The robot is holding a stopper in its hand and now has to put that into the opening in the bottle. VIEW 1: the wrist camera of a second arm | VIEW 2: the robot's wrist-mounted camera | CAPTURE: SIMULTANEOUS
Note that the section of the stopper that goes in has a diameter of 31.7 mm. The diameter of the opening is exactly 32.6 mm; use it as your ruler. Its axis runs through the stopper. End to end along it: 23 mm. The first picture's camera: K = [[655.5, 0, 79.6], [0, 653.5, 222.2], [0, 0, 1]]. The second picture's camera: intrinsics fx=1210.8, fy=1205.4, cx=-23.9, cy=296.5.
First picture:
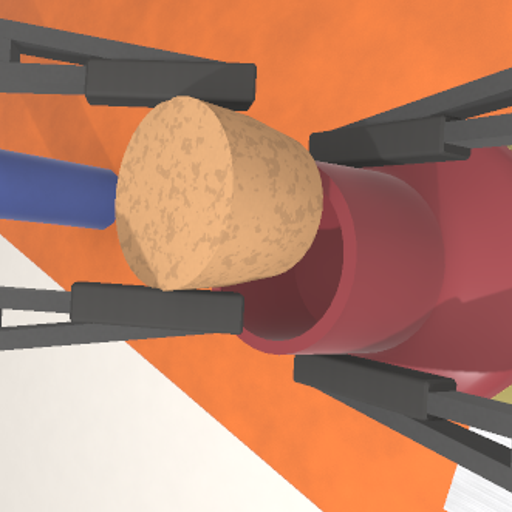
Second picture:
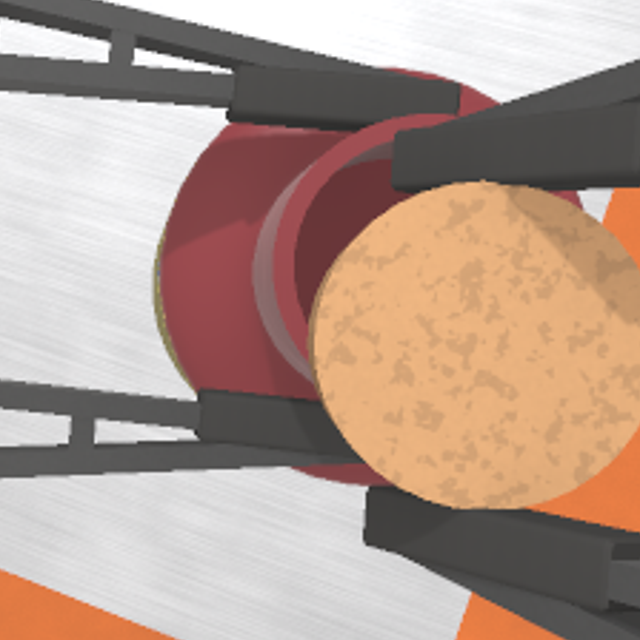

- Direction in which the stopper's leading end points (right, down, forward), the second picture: [0.13, 0.02, 0.99]
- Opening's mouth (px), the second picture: [429, 266]

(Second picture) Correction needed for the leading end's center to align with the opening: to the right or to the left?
Right

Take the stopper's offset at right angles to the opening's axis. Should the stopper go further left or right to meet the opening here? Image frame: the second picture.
right

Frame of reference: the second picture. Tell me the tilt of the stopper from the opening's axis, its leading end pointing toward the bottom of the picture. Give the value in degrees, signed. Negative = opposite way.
0
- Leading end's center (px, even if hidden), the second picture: [428, 341]
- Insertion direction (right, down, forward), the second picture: [0.13, 0.02, 0.99]
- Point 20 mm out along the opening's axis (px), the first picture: [189, 248]
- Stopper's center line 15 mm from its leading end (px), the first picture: [203, 197]
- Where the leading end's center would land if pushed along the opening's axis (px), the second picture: [423, 340]
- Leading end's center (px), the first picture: [265, 205]
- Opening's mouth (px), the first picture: [272, 254]
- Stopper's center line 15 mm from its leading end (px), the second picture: [462, 343]

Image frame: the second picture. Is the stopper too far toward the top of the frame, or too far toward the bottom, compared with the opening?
Too far toward the bottom

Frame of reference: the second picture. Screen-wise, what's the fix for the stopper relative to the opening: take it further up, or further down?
Take it further up on the screen.
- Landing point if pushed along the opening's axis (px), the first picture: [275, 206]

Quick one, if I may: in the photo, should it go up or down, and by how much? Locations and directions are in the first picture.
Down, 9.2 mm

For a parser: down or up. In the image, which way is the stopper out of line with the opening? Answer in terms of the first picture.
up
